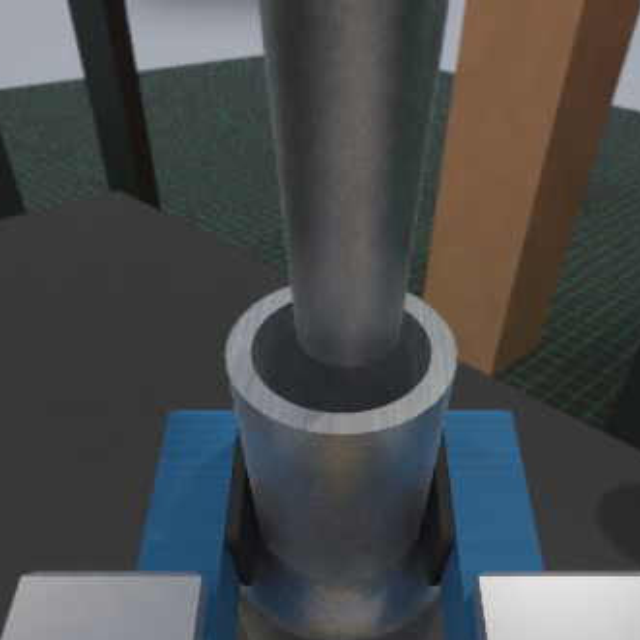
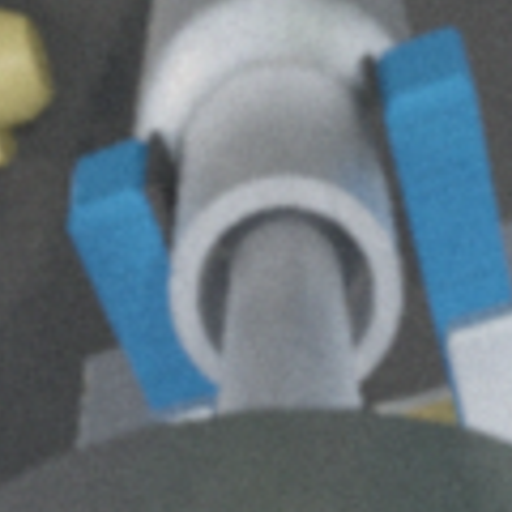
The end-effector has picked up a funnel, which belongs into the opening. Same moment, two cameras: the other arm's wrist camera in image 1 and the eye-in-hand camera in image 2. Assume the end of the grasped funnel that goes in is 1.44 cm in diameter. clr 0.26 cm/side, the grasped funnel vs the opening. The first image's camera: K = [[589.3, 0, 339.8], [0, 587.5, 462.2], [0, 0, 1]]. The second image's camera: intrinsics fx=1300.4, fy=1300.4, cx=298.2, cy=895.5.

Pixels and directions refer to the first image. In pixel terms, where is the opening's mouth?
(341, 347)

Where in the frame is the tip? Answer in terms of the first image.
(348, 331)

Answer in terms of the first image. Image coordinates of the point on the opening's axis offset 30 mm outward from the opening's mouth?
(343, 12)

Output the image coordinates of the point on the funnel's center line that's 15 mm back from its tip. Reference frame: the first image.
(350, 201)

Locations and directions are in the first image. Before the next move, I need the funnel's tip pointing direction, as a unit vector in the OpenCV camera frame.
[0.00, 0.61, 0.79]

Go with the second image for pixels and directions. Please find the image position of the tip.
(285, 276)

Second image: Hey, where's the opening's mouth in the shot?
(286, 299)

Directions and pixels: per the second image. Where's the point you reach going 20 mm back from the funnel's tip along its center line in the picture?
(288, 371)

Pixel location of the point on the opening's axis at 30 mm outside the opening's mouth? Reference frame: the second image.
(290, 451)

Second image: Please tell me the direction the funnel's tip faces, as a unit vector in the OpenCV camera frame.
[-0.02, -0.77, 0.64]

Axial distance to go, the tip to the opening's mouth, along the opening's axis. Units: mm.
0.2 mm

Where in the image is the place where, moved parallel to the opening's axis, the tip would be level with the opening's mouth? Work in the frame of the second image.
(285, 275)

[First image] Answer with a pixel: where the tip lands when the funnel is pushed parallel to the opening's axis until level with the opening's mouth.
(348, 332)

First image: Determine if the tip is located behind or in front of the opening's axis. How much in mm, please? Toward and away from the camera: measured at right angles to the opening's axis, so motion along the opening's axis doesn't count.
2.5 mm behind

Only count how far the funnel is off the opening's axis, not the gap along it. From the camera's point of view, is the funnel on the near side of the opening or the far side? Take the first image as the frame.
The far side.

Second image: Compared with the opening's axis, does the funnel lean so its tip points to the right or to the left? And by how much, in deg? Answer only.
0°

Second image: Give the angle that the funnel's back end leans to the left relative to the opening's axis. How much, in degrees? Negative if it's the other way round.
0
